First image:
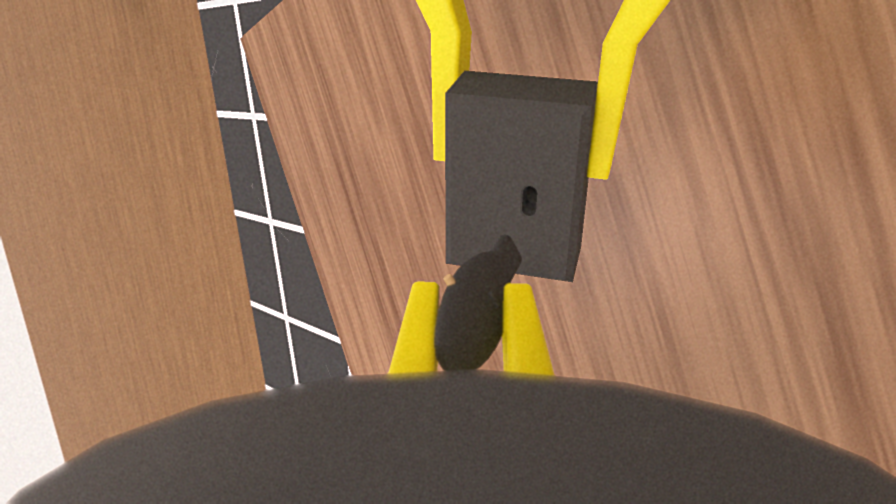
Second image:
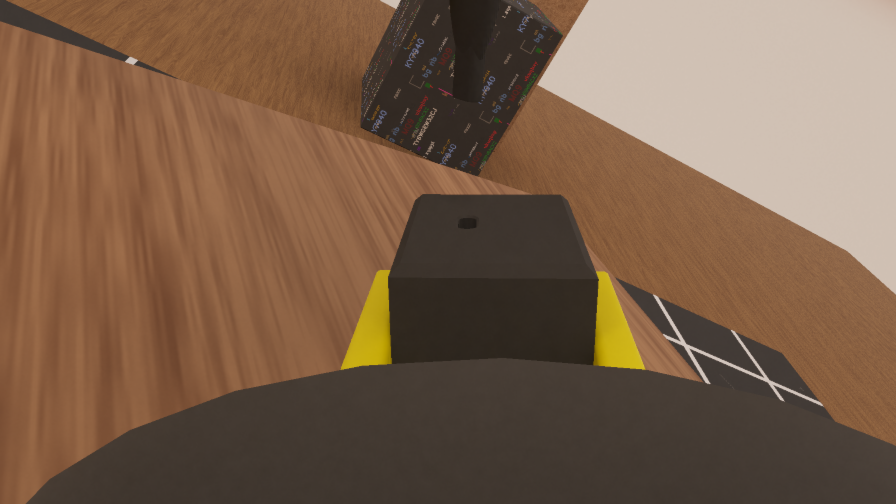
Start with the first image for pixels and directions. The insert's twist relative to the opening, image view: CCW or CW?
CCW
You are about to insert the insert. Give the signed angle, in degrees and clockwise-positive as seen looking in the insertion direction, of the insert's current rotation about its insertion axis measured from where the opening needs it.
-31°
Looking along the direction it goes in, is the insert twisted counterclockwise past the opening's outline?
Yes.
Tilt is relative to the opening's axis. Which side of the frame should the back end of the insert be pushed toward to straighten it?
Right
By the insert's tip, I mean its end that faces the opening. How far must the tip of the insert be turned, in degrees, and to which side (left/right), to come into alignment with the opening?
4 degrees, left
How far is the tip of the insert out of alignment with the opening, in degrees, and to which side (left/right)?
4 degrees, right
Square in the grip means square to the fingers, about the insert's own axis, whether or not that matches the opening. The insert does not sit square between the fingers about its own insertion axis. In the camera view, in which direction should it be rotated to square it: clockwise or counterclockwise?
Clockwise
